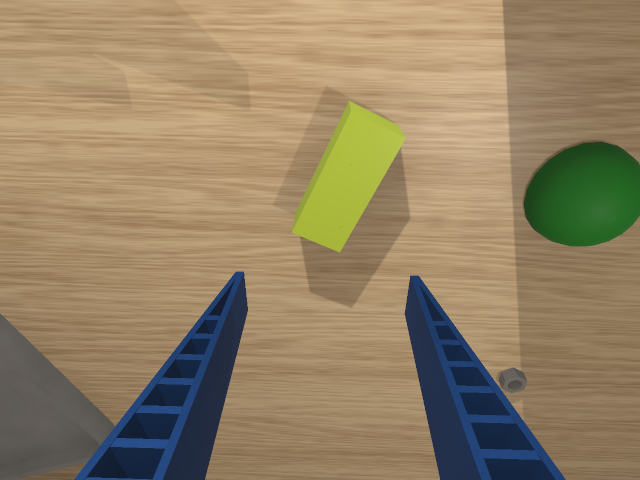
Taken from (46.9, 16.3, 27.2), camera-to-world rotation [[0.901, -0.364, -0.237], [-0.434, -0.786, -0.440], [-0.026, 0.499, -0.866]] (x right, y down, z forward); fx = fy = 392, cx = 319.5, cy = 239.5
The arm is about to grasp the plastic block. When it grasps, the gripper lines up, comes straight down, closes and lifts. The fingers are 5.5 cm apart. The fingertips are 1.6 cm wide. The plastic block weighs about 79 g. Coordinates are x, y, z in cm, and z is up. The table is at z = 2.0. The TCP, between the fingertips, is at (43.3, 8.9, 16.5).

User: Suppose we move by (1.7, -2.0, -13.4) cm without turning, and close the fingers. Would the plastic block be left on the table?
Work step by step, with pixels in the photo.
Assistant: Open fingertips: (322, 178) and (407, 180)
Their height above the table: 1.1 cm
Way in: a finger hits the plastic block at (318, 177).
Answer: Yes.

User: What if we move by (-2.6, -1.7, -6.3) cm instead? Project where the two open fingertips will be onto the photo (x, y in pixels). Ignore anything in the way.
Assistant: (243, 257) and (349, 259)

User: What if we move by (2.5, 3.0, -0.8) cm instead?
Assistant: (269, 178) and (448, 181)
